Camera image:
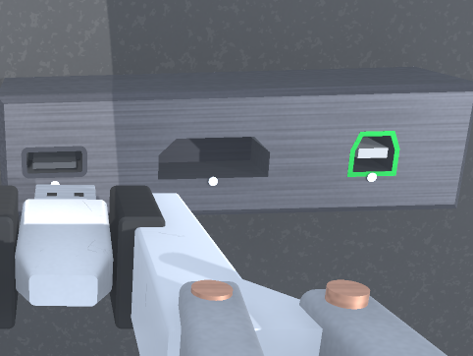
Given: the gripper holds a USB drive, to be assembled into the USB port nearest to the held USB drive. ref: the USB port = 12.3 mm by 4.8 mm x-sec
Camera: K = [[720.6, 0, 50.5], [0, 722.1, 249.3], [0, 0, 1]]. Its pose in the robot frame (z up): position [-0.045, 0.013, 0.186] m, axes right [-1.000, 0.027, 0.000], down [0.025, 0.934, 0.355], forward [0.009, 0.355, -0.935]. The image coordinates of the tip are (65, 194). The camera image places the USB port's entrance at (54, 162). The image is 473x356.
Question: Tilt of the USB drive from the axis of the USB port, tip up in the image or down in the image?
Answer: up

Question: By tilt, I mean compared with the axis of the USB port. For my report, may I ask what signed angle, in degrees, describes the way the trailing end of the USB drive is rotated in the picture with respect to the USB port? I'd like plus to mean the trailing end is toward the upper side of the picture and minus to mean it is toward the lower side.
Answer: -5°

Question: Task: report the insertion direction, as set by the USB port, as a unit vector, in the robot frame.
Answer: [0.00, 0.00, -1.00]

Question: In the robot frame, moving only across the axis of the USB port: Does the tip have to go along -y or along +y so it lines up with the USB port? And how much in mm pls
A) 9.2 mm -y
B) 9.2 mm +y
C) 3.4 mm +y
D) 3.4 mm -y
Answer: D

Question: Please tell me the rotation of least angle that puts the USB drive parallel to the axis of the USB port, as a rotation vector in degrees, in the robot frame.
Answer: [5, -2, 0]

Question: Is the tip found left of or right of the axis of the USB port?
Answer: right

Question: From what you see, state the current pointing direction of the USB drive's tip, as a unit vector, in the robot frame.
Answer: [-0.03, -0.09, -1.00]

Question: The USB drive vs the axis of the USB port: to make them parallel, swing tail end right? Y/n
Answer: yes

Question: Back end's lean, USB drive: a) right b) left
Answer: b

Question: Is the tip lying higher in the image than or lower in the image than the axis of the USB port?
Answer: lower
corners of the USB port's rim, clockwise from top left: (26, 152), (82, 150), (82, 172), (27, 173)
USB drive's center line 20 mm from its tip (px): (64, 235)
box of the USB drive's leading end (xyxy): [35, 184, 95, 205]
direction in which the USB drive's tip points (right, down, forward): [0.03, -0.44, 0.90]

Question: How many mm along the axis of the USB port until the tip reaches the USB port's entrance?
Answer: Hard to tell when looking along the axis: roughly 3 to 20 mm. A side view would settle it.
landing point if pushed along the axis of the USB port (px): (64, 176)
